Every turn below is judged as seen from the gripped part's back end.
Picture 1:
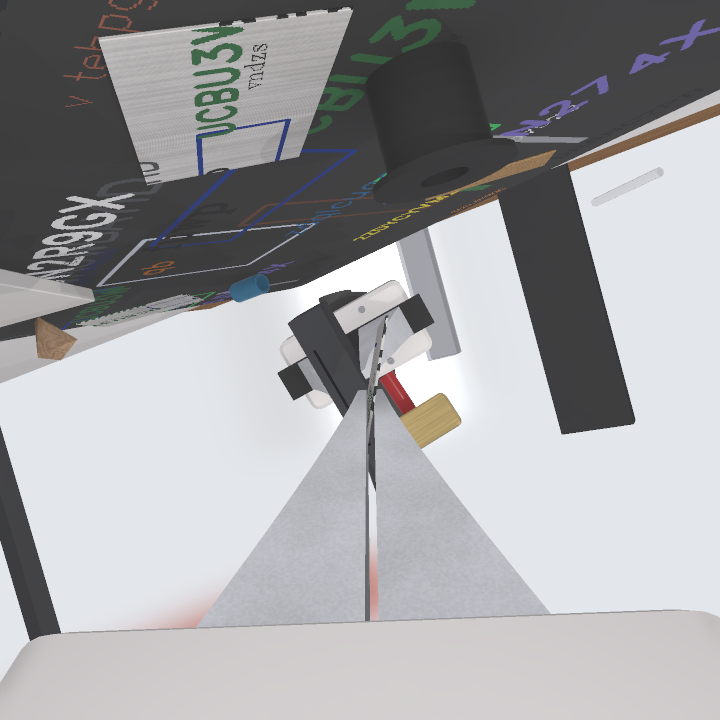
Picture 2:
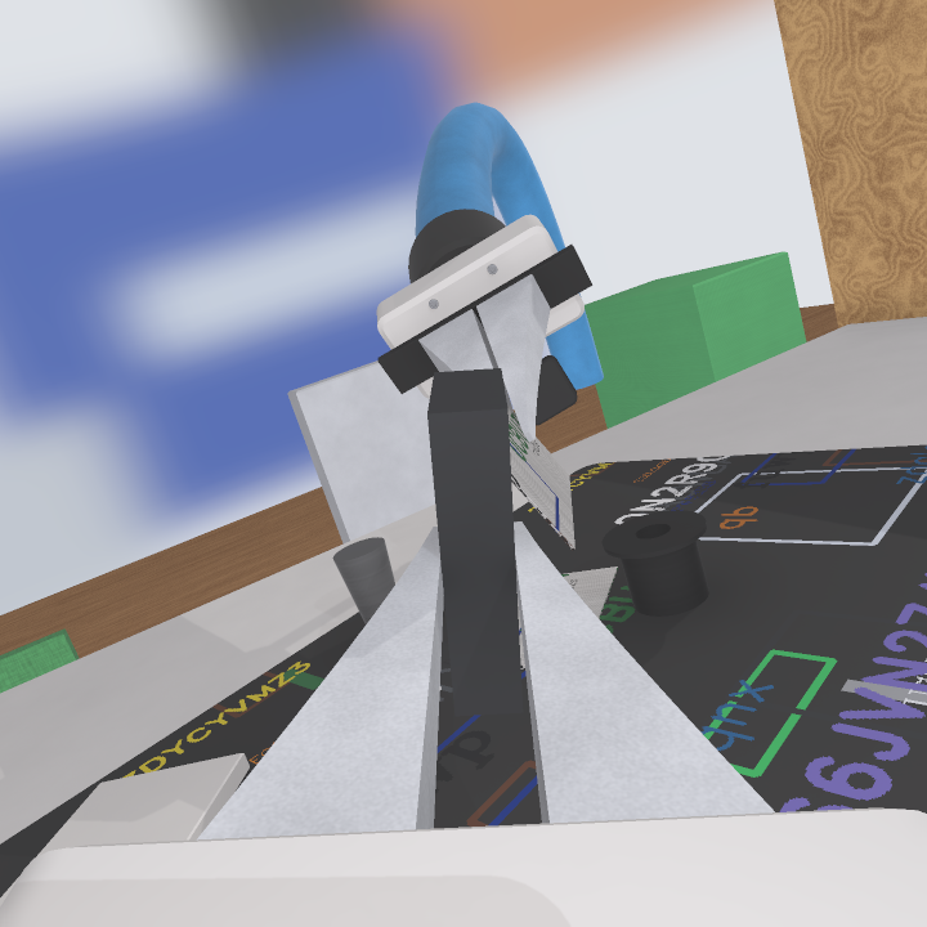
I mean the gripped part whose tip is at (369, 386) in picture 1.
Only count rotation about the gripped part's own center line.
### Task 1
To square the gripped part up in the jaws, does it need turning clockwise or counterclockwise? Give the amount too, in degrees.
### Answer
counterclockwise, 12 deg

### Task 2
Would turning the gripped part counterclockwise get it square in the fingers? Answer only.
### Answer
yes
